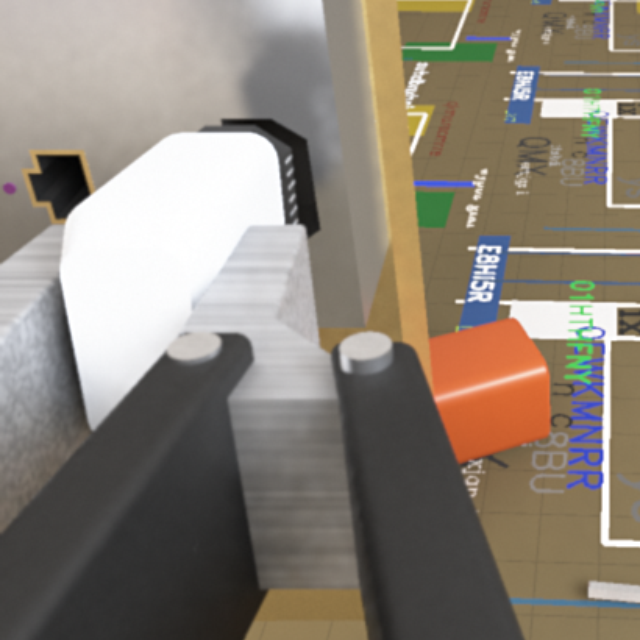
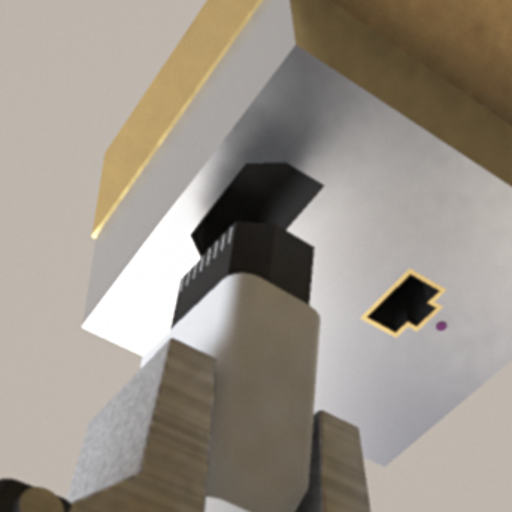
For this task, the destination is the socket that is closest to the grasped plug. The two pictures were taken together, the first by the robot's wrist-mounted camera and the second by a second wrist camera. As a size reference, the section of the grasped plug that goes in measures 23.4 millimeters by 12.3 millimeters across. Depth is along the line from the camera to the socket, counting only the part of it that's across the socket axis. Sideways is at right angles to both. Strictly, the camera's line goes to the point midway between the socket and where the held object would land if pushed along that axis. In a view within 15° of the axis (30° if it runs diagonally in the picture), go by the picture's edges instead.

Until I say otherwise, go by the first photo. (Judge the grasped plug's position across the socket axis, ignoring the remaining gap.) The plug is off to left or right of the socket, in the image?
Left

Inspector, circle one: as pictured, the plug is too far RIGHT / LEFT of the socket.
Left

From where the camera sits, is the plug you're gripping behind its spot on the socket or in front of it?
In front

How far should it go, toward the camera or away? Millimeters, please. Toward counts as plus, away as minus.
-2.7 mm

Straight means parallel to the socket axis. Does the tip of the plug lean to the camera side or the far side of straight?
It leans to the far side, by 10°.
